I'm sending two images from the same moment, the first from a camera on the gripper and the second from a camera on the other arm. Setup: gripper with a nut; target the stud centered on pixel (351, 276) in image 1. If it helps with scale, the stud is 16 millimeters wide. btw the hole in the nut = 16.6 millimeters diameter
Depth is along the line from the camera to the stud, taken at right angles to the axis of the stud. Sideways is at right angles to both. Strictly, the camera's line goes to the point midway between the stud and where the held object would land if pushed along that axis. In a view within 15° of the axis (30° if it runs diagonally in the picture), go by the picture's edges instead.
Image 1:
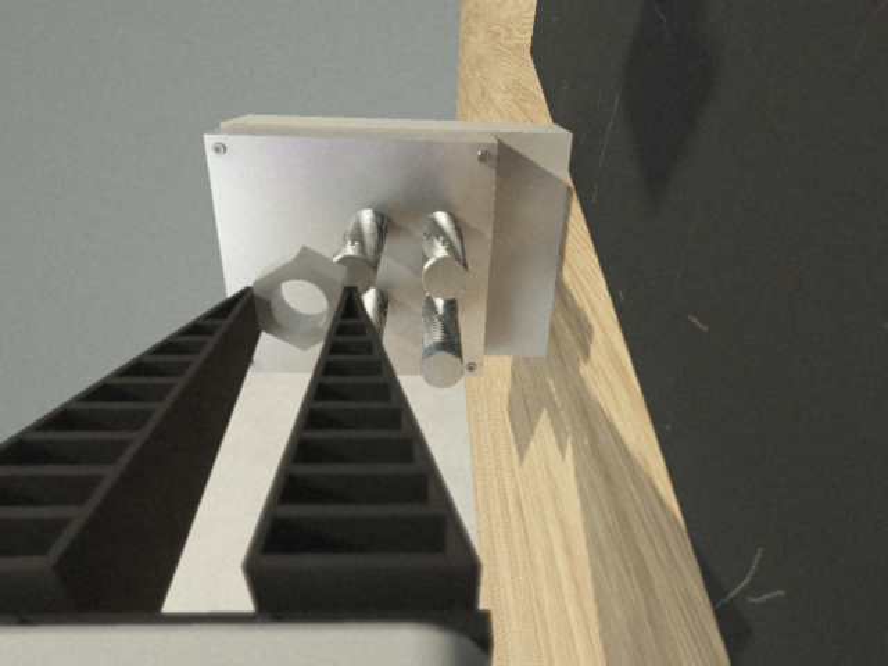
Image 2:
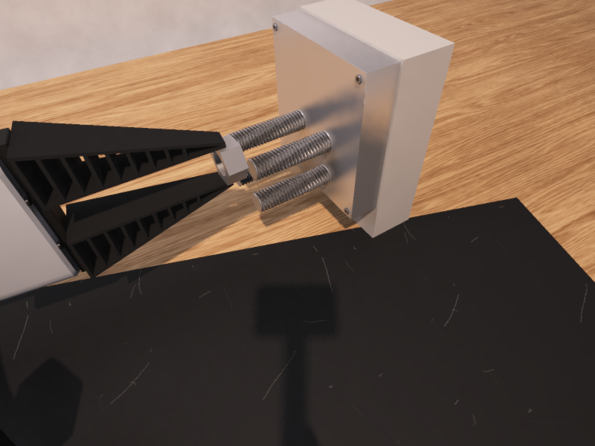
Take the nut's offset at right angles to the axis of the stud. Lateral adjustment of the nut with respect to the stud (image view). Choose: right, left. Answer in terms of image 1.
Right
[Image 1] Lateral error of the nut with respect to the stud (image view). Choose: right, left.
Left
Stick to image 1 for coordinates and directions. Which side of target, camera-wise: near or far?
Far.
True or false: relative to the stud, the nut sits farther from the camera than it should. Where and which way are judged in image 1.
True
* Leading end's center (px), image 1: (308, 289)
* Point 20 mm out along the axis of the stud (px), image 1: (342, 300)
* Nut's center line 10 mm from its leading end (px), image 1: (301, 301)
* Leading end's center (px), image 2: (238, 156)
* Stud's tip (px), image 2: (252, 170)
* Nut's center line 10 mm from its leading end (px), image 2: (224, 161)
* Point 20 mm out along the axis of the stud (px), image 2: (224, 180)
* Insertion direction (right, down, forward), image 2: [0.85, -0.40, 0.34]
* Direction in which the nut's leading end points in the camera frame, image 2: [0.85, -0.41, 0.34]
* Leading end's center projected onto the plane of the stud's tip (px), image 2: (248, 152)
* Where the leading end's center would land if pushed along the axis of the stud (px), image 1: (312, 282)
